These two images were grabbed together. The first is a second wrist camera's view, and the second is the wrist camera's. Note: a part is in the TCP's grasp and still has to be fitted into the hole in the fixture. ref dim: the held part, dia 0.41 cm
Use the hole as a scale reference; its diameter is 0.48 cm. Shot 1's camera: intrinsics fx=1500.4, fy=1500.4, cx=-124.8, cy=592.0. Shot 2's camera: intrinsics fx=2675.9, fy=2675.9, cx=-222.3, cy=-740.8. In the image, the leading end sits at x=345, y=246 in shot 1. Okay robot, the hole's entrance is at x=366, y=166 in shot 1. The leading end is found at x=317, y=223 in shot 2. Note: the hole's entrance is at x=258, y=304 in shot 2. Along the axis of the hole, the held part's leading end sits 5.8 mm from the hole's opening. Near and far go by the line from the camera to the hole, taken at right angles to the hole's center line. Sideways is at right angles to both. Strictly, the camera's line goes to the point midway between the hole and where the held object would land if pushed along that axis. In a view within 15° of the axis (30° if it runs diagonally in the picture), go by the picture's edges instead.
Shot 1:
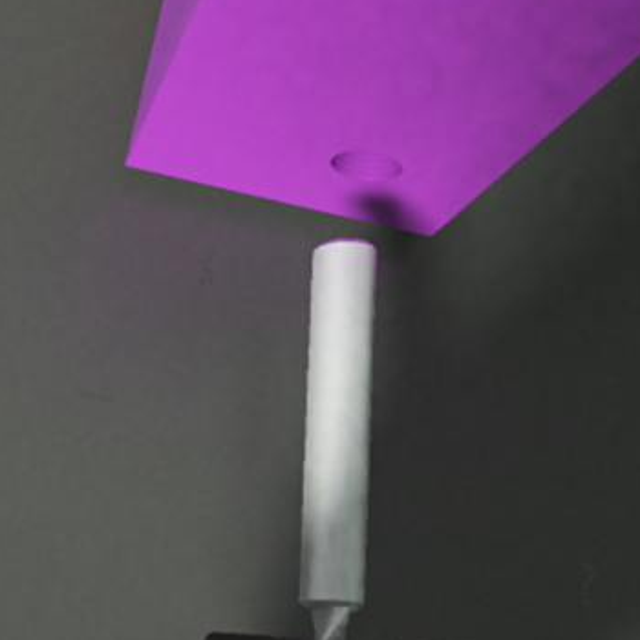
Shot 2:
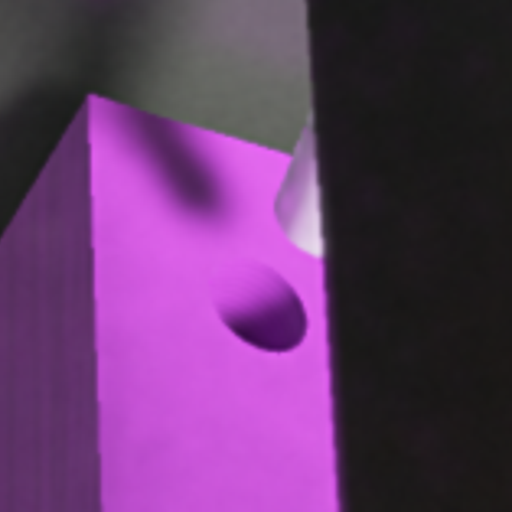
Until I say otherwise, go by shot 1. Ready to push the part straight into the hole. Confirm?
No. Tilt the part's rear end 10 degrees left, pivoting on its leading end. Then slide it straight in.
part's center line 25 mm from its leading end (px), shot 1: x=331, y=610
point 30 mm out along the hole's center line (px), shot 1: x=273, y=591
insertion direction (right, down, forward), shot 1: [0.23, -0.97, 0.08]
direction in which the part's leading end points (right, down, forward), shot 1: [0.07, -0.99, 0.10]
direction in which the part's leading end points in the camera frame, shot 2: [-0.17, 0.83, 0.53]
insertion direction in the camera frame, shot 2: [-0.33, 0.80, 0.51]
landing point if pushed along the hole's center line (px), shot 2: x=262, y=302
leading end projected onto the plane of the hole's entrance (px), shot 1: x=362, y=166
